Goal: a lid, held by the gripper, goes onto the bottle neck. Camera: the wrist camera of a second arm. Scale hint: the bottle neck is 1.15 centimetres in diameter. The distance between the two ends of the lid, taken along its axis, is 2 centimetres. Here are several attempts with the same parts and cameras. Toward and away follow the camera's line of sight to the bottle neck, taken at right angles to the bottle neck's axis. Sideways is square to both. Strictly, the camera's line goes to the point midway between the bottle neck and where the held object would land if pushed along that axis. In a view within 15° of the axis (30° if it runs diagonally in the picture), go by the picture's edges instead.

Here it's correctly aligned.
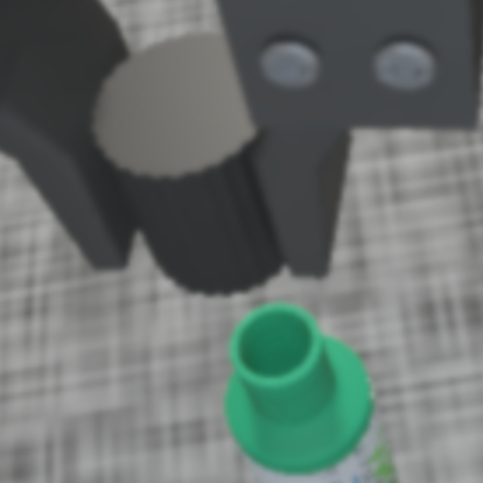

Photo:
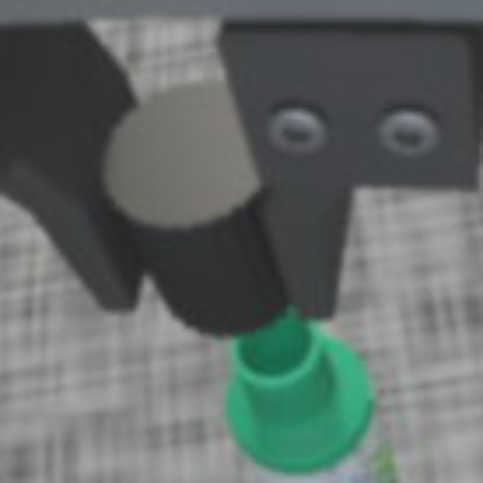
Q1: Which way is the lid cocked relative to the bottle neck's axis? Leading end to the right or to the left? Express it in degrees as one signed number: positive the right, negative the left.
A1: -0.1
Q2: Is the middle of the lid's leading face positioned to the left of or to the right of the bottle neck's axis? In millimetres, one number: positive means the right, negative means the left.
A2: -0.9
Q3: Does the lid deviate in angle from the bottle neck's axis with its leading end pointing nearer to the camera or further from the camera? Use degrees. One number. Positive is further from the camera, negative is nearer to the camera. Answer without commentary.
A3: 0.0
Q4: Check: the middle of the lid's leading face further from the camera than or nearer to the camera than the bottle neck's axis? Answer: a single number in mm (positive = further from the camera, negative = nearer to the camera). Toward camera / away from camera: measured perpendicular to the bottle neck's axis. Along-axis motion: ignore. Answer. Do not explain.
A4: -1.8
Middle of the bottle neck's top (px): (274, 343)
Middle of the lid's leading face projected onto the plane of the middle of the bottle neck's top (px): (272, 358)
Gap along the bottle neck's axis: 20.0 mm
